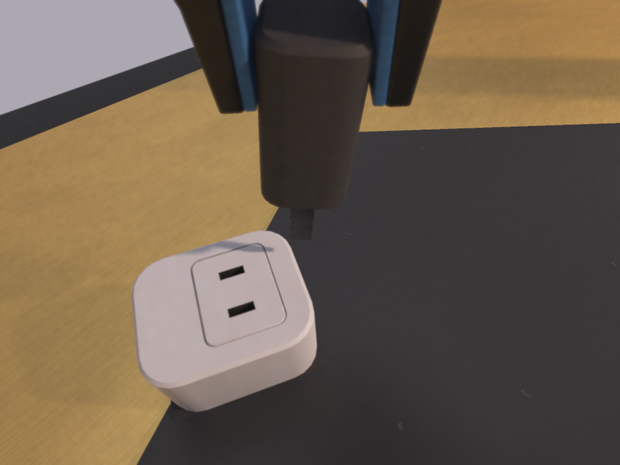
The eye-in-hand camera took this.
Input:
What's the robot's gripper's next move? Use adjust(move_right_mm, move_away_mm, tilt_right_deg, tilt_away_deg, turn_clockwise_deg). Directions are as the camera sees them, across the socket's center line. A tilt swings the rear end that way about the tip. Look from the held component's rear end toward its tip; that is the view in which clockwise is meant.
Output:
adjust(-22.9, -13.0, -7, 0, -19)

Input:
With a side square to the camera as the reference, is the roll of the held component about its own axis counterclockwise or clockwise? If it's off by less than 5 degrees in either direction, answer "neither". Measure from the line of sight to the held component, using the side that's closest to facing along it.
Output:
neither

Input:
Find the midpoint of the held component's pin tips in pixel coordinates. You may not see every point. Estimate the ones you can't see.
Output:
(300, 221)

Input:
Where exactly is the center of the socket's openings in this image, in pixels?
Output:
(236, 290)

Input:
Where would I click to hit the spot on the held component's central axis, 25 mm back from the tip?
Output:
(305, 158)

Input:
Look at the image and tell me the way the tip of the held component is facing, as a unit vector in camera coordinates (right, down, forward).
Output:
[-0.07, 0.62, 0.78]

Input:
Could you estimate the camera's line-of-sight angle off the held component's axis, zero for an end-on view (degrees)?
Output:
40

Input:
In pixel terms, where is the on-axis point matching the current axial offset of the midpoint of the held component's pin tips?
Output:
(230, 276)

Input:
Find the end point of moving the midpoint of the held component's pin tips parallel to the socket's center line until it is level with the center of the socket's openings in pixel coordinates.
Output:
(301, 237)
